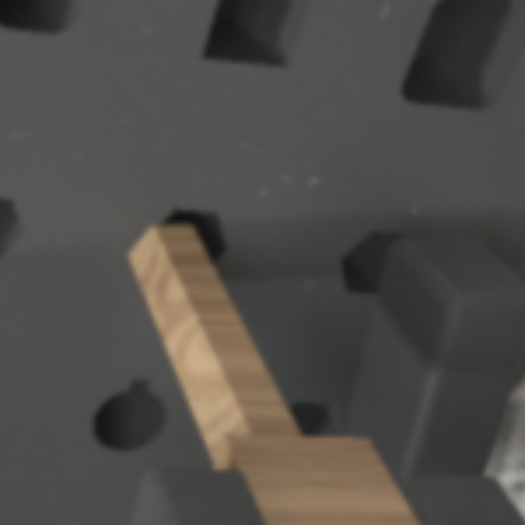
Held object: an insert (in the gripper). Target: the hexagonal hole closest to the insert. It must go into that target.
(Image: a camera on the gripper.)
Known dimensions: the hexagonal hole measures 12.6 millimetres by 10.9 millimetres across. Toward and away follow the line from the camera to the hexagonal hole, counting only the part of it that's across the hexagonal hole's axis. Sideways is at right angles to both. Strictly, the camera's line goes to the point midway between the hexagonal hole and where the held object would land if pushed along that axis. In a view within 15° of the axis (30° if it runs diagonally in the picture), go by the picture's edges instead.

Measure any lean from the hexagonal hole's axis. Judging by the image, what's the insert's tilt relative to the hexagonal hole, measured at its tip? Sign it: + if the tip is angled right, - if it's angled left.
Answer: 3.0°
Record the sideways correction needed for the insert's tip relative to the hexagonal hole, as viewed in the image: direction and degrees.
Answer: Left, 3.0°
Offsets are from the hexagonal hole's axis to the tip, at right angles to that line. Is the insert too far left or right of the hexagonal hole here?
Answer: left
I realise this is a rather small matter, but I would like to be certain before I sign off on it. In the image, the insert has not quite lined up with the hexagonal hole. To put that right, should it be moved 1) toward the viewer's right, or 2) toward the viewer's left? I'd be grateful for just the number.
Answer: 1
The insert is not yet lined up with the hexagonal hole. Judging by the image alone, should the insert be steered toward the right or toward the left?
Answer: Toward the right
